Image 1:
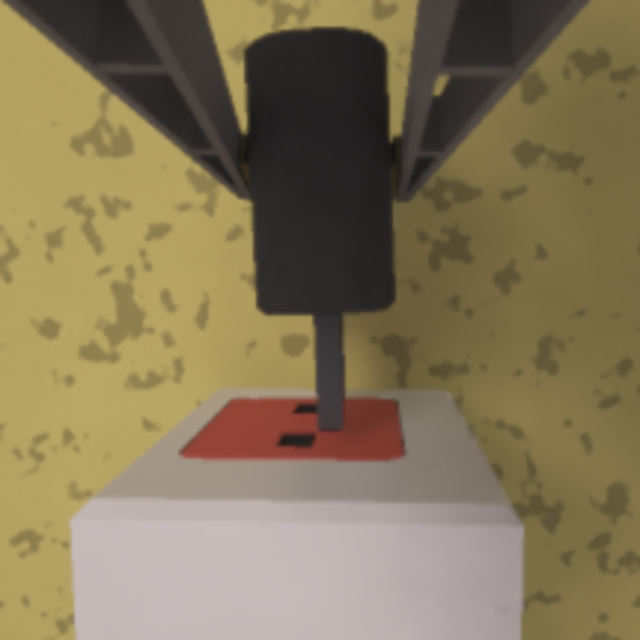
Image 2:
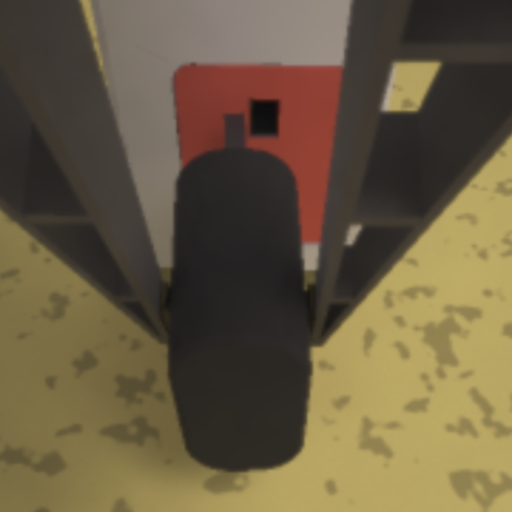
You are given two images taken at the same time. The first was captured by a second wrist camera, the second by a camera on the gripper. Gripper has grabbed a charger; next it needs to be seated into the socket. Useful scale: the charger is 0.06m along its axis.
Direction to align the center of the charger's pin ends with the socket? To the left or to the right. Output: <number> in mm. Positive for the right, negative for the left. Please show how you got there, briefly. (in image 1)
Tip at (333, 411), socket at (303, 422)
Gap along the axis ≈ 2.0 mm
Pushed straight in, it lands at (333, 422)
Its miss has a component of 29.9 px to the right
Scale that way ≈ 5.6 px/mm
Offset = 29.9 / 5.6 = 5.3 mm
Answer: -5.3

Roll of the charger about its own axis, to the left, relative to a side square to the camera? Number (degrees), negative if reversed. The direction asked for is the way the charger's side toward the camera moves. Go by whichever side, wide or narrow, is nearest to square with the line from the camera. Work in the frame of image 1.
3

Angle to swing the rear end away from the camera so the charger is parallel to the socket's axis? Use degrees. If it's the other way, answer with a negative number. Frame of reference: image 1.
-1
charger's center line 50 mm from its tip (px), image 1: (321, 126)
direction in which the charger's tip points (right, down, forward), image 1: [0.04, 1.00, 0.08]
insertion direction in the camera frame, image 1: [0.01, 1.00, 0.09]
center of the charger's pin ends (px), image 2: (237, 174)
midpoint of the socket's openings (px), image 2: (262, 167)
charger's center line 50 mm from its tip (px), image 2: (241, 372)
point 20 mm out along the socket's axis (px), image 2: (262, 236)
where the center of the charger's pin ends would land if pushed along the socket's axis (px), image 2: (237, 167)
